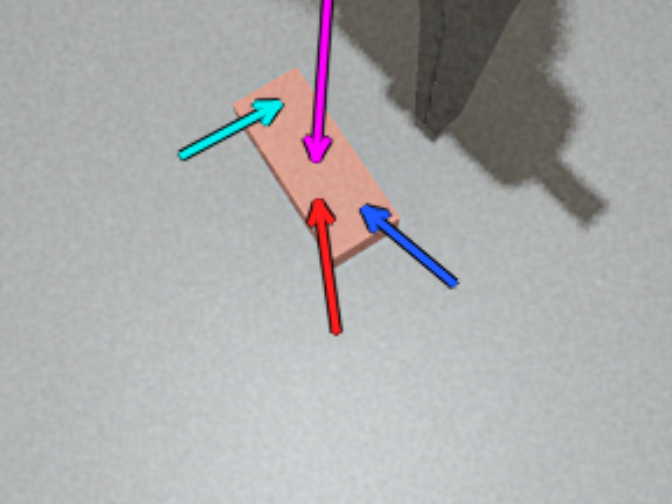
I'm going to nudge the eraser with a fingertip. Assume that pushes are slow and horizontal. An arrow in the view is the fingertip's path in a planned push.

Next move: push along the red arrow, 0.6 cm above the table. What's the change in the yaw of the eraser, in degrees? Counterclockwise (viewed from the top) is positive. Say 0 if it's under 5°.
0

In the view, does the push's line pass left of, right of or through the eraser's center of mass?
Through it

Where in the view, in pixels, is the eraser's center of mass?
[315, 167]

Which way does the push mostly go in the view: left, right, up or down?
up
